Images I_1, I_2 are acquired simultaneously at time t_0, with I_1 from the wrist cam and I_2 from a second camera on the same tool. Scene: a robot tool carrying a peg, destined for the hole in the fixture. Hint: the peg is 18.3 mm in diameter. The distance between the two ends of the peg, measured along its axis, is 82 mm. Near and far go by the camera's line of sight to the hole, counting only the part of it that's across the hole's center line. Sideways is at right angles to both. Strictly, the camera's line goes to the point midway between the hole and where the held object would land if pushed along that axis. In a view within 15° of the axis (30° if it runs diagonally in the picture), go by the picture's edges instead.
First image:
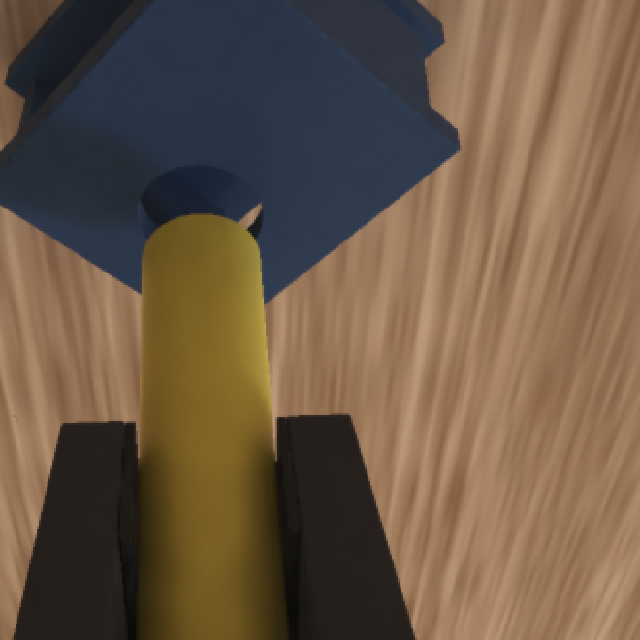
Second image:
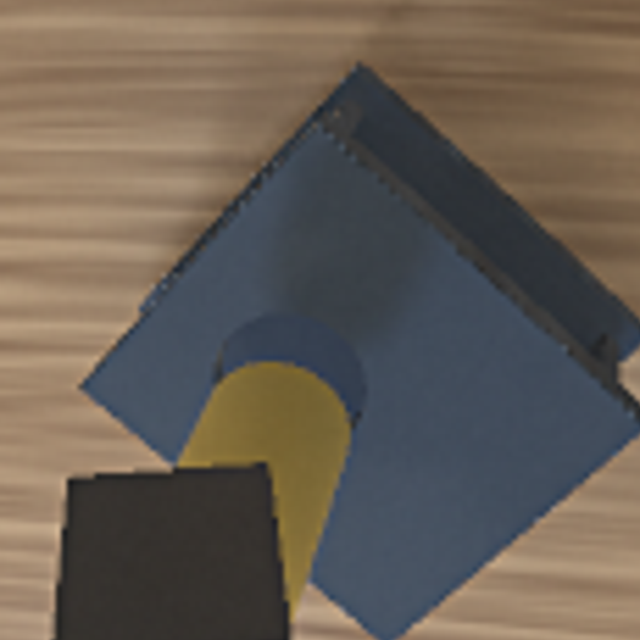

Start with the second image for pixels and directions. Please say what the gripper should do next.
Tilt the peg's tail end 3° nearer to the camera, pivoting on its leading end. Shift the peg 0.9 mm to the left. Then guide it straight in.
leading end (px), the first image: x=201, y=260
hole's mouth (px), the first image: x=200, y=217
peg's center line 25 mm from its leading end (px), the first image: x=204, y=379
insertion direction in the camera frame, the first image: [0.04, -0.79, 0.61]
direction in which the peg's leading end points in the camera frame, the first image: [-0.03, -0.79, 0.62]
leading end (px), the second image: x=277, y=428
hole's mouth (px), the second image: x=289, y=385
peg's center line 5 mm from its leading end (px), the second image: x=269, y=448
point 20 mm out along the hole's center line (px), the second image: x=256, y=454
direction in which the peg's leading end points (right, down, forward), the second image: [0.24, -0.59, 0.77]
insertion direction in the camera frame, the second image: [0.25, -0.54, 0.80]
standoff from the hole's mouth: 11.2 mm
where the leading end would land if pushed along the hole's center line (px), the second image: x=294, y=390
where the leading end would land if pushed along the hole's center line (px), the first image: x=204, y=213
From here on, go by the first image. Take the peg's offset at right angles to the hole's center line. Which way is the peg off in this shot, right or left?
It's off to the right.
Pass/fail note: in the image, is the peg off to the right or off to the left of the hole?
Off to the right
